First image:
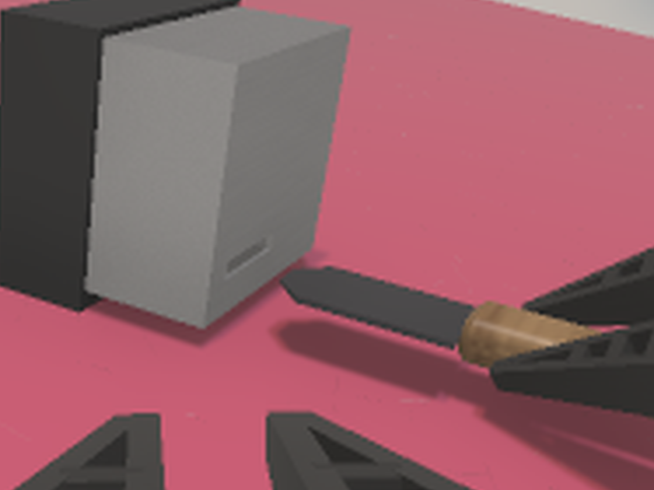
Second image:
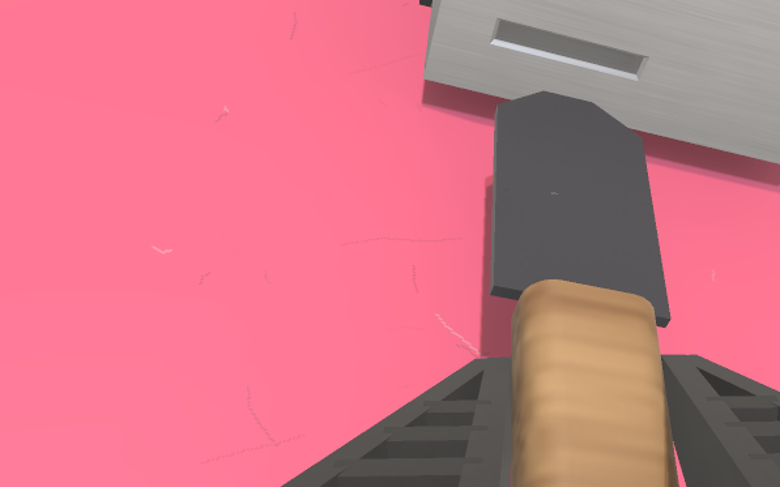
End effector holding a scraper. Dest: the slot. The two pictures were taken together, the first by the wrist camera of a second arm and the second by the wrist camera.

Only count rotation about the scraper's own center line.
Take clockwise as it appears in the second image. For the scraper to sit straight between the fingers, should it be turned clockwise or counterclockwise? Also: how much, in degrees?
17° counterclockwise

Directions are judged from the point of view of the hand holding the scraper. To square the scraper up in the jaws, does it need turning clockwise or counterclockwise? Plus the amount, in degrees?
17° counterclockwise

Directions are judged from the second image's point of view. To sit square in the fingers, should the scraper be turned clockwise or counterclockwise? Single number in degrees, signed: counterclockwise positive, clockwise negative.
17

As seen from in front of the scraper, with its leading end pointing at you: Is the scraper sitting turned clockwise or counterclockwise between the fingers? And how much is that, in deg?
17° counterclockwise
